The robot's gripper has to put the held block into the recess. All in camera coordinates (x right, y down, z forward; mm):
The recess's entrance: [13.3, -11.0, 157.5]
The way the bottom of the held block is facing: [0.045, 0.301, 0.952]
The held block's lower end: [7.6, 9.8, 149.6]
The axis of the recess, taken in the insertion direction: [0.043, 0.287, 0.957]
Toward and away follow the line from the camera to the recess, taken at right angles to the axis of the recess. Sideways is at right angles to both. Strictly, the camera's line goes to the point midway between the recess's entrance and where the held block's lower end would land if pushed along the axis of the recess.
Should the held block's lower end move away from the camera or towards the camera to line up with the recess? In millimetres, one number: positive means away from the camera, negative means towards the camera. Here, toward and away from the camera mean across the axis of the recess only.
+22.7
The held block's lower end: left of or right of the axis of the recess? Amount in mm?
3.5 mm left
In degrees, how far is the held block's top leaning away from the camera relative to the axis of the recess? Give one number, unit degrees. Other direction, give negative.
+1
